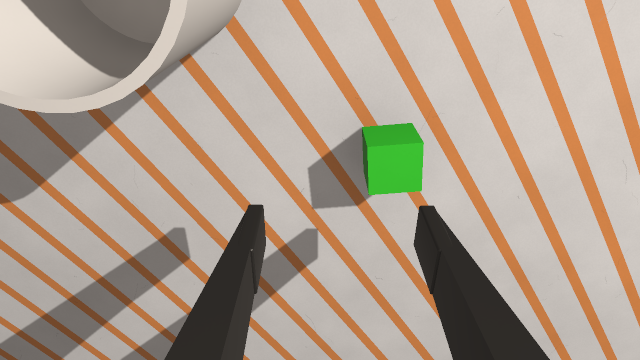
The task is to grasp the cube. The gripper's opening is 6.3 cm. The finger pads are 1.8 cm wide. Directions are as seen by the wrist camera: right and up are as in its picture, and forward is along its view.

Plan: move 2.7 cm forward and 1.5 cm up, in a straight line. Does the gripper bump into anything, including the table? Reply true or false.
true
